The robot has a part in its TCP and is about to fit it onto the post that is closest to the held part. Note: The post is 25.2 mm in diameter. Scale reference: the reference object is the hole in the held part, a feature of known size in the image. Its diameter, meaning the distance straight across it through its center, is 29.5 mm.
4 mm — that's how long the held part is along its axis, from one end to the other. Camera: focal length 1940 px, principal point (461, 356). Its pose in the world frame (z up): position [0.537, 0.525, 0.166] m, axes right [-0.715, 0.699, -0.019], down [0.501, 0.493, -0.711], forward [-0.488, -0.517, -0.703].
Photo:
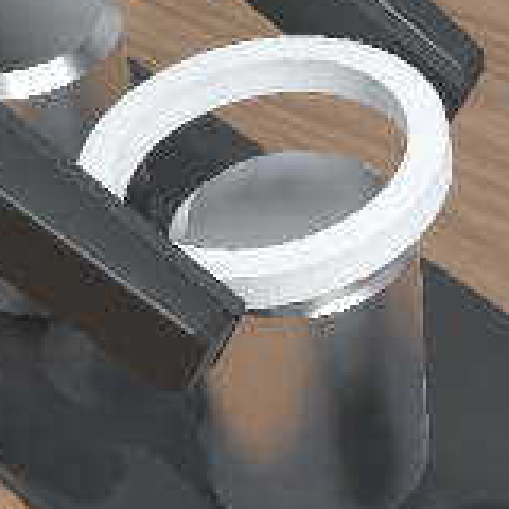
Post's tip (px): (291, 217)
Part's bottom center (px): (269, 183)
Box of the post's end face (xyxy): [185, 151, 397, 288]
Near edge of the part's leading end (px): (281, 307)
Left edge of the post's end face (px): (185, 228)
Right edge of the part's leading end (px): (450, 150)
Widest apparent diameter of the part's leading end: 371 px
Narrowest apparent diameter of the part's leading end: 232 px
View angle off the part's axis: 51.4°
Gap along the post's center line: 2.9 mm
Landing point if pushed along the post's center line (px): (271, 205)

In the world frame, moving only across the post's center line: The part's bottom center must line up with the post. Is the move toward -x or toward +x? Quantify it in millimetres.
0.2 mm -x

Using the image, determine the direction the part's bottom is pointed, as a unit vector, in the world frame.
[-0.08, 0.06, -1.00]

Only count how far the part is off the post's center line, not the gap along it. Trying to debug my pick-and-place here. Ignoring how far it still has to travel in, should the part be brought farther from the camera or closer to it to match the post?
Closer

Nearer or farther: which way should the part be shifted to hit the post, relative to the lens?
Nearer

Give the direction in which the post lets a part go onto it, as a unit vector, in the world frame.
[0.00, 0.00, -1.00]

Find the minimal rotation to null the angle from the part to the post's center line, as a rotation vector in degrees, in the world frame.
[-4, -4, 0]

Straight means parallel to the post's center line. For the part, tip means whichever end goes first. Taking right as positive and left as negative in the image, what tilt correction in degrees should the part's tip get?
-5.7°

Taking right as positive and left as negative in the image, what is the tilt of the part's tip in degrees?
5.7°
